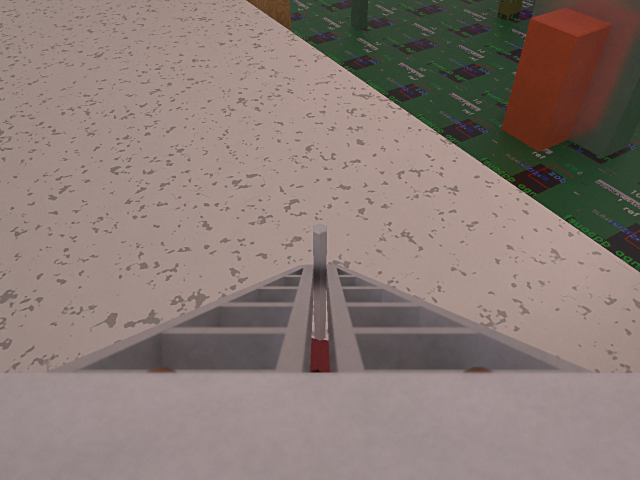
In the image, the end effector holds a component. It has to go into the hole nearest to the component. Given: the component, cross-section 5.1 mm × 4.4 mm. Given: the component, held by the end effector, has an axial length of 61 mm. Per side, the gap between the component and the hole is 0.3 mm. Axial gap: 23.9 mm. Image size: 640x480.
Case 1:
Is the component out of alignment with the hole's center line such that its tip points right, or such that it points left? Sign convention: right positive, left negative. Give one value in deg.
-2
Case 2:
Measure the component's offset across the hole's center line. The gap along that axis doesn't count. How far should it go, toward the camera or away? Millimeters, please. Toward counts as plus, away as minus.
+4 mm
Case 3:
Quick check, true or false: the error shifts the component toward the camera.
False
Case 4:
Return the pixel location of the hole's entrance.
(316,374)
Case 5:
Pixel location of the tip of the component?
(319,335)
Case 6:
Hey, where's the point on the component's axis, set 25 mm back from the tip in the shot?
(319,297)
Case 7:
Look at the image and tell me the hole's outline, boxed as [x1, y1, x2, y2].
[310, 369, 323, 380]
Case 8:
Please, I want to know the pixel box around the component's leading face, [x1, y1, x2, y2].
[314, 330, 325, 340]
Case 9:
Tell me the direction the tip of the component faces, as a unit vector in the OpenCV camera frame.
[0.00, 0.70, 0.71]
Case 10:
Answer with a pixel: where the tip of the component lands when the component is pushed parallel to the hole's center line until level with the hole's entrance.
(321,367)
